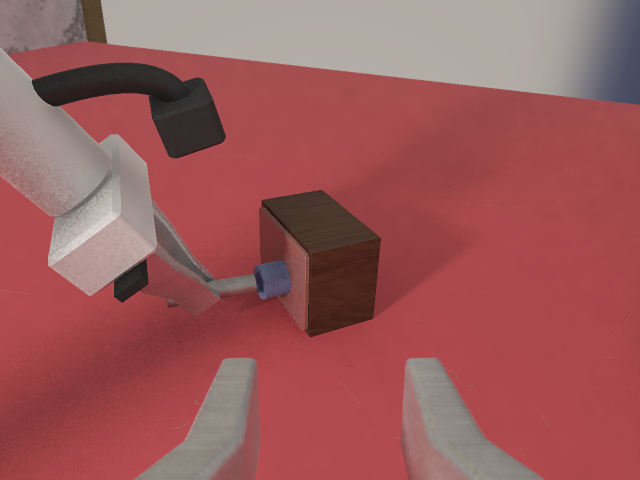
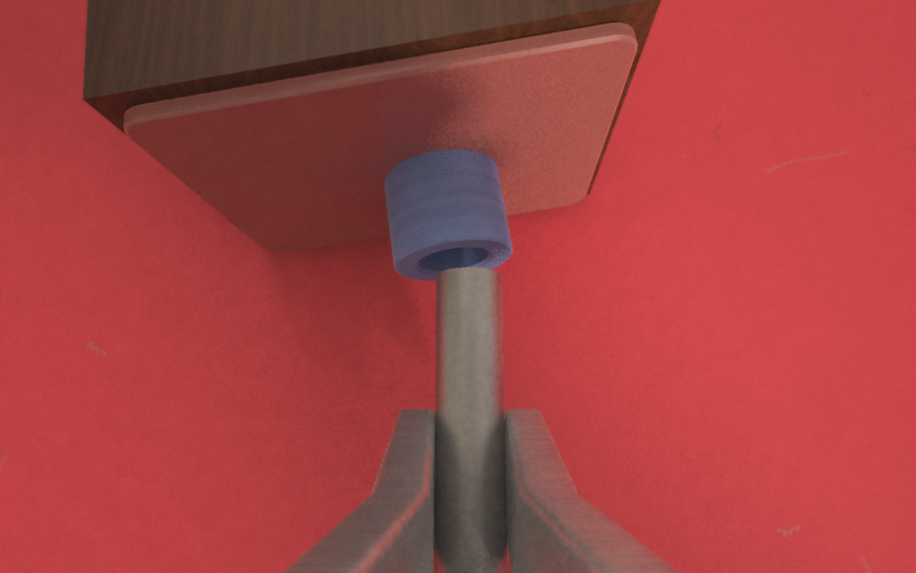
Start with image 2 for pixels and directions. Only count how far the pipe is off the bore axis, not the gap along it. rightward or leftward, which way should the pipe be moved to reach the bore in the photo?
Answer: leftward
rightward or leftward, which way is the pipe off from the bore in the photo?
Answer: rightward
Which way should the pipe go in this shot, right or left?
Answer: It should go left.
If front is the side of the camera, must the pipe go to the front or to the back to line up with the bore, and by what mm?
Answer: To the back, 2.3 mm.
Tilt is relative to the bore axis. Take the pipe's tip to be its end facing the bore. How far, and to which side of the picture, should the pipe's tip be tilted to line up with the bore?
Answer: 8° to the left
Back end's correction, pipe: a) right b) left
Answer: a
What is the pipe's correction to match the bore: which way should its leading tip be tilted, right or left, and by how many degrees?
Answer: Left, 8 degrees
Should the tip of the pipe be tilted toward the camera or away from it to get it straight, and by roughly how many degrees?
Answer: Away from the camera, 2°
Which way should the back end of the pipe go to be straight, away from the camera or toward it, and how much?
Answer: Toward the camera, 2 degrees.
